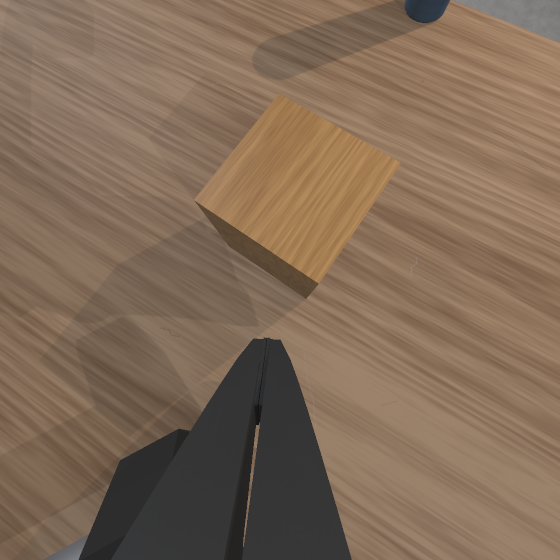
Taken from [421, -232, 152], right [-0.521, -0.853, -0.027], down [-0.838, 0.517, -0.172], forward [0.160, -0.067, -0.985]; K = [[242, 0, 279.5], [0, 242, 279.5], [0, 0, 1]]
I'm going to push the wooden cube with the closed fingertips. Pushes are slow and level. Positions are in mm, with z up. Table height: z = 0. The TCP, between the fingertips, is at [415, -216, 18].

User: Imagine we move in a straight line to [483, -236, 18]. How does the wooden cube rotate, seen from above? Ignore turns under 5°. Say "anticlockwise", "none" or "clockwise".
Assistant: clockwise

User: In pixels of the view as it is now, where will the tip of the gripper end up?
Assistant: [237, 226]

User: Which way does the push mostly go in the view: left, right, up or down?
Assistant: up

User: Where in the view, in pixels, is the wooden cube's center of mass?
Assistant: [295, 214]
